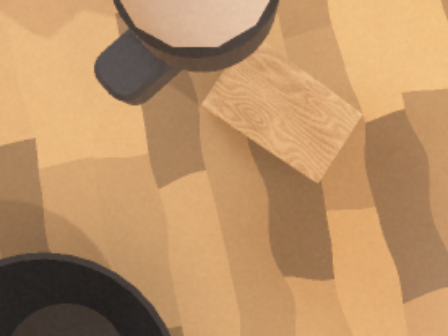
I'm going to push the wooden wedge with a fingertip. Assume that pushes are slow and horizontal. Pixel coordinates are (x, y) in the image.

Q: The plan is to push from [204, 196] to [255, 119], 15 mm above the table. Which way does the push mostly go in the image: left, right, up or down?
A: up

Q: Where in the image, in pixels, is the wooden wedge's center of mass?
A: [268, 100]

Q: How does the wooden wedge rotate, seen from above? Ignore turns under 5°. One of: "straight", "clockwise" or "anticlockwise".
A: straight
